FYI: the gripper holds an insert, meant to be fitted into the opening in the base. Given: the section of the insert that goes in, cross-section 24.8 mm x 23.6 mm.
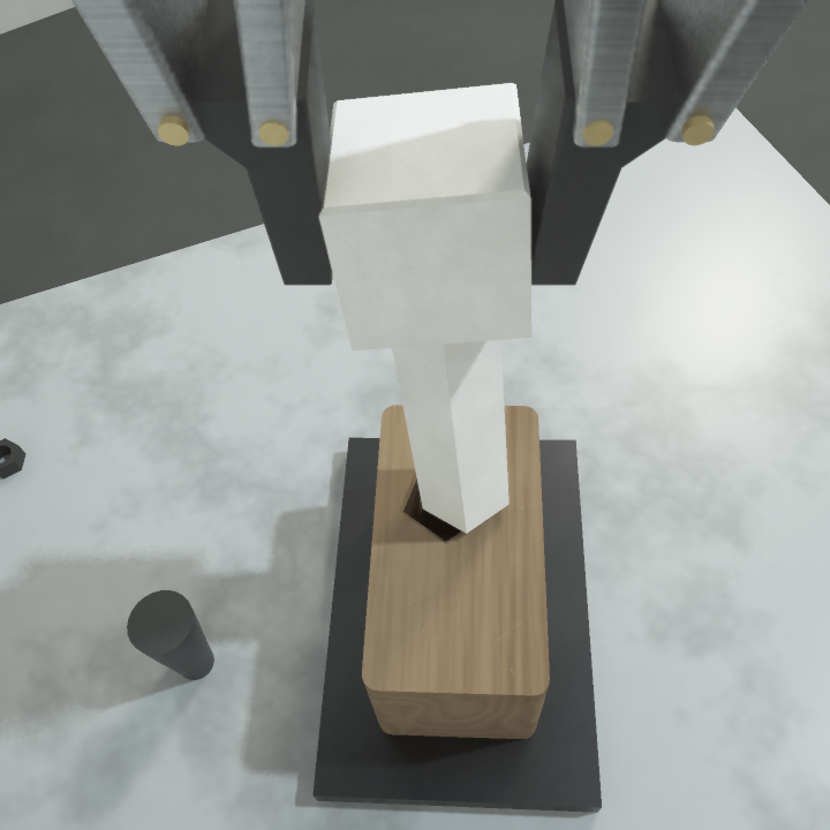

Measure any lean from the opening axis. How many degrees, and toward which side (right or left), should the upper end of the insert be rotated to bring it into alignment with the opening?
3.6° to the right

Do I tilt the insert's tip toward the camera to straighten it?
No.

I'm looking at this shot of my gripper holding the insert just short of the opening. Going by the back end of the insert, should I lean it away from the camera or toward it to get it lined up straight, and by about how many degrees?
Toward the camera, 6.4°

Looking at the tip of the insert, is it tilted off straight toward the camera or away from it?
Toward

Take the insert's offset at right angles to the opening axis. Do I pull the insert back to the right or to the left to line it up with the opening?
left

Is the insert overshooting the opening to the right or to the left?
right

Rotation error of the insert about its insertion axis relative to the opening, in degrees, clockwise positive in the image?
-2.5
